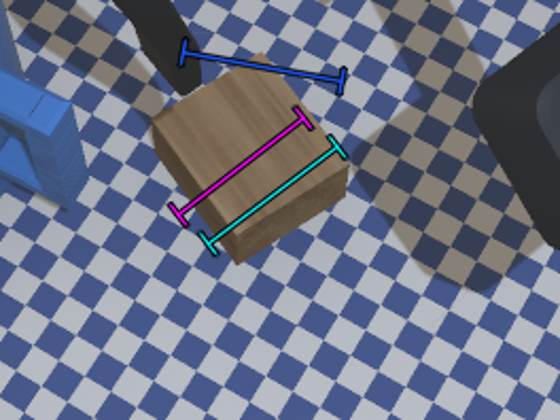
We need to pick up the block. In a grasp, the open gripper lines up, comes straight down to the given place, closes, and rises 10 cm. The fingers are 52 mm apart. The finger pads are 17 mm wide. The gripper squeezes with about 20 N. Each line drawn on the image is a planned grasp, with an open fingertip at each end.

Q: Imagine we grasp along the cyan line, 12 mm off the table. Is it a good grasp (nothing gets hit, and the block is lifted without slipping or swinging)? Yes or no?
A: Yes
